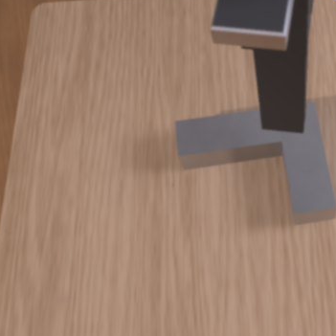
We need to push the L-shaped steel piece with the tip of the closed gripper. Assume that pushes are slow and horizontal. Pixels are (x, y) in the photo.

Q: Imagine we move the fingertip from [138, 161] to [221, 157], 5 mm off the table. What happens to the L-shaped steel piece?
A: It slides along with almost no turn.
